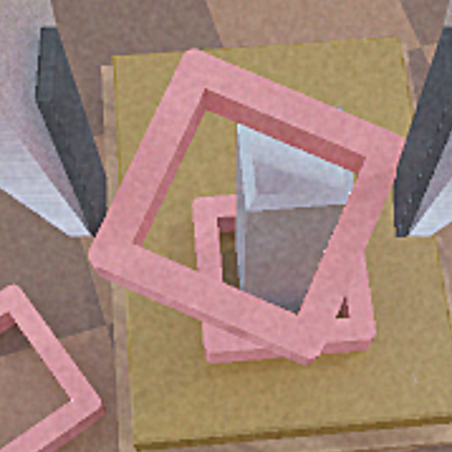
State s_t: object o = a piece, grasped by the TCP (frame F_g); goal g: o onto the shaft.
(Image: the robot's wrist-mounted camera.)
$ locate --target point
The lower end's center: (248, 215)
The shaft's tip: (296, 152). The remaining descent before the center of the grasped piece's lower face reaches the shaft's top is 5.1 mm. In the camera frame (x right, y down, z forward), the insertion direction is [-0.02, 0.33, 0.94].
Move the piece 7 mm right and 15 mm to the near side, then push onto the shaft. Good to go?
No. That move goes the wrong way. Tilt the piece's upper end 10 degrees to the far side, pivoting on its lower end. Twist it 29 degrees counterclockwise, as seen from its upper end. Shift the piece 7 mm right and 15 mm to the far side. Then slide it straight on.

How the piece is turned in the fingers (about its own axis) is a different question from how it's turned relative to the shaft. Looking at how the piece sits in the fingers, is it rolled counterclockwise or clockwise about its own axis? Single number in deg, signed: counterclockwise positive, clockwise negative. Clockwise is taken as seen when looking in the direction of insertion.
-24
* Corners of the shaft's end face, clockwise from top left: (247, 117), (334, 111), (345, 188), (256, 195)
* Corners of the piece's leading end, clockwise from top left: (189, 69), (400, 158), (311, 368), (91, 273)
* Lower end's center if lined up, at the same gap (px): (298, 135)
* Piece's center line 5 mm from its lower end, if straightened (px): (249, 199)
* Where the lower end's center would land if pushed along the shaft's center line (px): (248, 229)
